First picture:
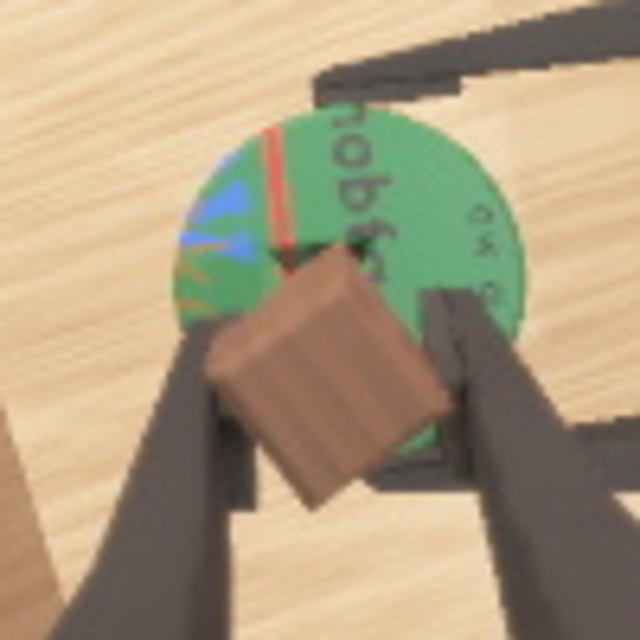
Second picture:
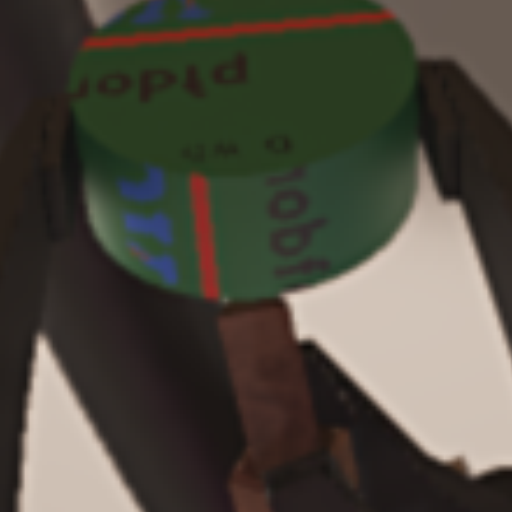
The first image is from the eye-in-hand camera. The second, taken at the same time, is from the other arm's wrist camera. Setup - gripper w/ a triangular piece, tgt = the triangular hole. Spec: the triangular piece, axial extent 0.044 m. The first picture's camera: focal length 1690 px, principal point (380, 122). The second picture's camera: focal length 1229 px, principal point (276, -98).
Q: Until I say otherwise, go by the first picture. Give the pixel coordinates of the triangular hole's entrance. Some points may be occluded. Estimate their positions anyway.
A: (324, 274)
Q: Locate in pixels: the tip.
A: (320, 288)
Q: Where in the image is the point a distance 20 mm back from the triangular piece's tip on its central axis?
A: (324, 328)
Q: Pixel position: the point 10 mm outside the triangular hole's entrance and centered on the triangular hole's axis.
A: (325, 281)
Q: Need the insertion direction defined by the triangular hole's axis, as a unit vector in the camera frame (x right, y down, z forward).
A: [-0.04, 0.02, 1.00]
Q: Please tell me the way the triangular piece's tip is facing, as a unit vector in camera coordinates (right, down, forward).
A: [-0.05, -0.07, 1.00]
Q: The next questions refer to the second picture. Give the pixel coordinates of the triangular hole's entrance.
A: (241, 170)
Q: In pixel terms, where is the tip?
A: (252, 295)
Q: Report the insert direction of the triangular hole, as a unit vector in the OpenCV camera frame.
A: [-0.06, -0.89, -0.46]
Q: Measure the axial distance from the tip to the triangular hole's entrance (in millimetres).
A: 20.9
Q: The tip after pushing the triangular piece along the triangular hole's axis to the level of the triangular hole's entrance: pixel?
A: (240, 167)
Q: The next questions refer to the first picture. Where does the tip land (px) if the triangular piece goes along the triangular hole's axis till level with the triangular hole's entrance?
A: (319, 273)
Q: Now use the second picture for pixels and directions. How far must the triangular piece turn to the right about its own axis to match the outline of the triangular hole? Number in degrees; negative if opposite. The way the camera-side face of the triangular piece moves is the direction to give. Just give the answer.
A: 30
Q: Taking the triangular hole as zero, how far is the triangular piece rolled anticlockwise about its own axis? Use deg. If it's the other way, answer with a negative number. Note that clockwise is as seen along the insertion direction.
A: 30
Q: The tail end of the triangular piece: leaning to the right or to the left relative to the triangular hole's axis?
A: right
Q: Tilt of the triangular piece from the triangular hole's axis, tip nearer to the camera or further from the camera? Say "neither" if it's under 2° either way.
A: neither
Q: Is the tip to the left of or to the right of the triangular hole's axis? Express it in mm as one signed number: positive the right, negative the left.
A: -0.1
